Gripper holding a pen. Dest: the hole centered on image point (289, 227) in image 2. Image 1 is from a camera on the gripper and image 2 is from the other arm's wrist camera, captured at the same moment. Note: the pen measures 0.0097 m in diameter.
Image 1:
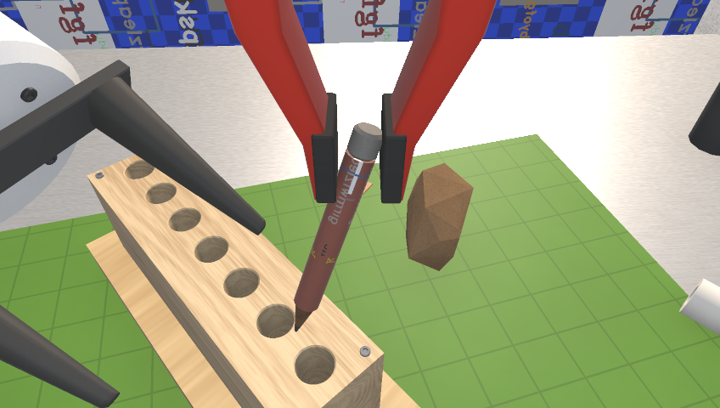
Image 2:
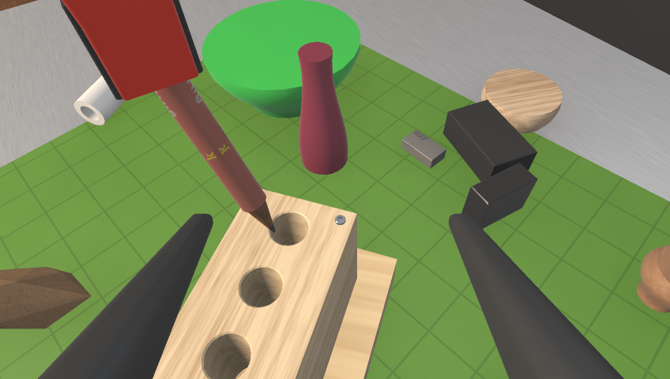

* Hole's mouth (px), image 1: (314, 364)
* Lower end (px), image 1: (295, 330)
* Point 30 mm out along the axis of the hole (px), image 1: (309, 323)
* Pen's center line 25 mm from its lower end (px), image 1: (312, 285)
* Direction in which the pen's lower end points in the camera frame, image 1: [-0.31, 0.80, 0.51]
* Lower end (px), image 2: (274, 231)
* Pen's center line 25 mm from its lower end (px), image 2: (241, 184)
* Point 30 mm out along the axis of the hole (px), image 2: (278, 181)
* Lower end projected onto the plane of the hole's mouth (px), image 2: (279, 248)
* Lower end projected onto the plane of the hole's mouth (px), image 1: (298, 347)
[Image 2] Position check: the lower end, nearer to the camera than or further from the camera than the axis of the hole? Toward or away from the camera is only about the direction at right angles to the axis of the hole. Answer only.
Nearer
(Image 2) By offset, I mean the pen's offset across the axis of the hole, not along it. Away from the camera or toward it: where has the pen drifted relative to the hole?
Toward it
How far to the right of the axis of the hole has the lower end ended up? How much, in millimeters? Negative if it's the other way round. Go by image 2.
-6
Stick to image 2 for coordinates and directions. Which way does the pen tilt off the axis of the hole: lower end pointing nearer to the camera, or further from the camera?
Nearer
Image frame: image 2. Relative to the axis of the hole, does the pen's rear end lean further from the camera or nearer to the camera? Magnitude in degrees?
15.7° further
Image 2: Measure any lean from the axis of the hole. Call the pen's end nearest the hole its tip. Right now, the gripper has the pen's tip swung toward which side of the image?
Right
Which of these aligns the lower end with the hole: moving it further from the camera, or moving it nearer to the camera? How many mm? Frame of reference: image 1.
9 mm nearer
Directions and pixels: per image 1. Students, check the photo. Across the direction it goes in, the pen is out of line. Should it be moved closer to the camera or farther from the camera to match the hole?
Closer
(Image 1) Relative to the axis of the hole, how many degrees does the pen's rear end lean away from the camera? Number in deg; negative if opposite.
7.8
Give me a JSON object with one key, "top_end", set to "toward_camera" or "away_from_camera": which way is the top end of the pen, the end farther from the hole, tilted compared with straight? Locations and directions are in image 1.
{"top_end": "away_from_camera"}
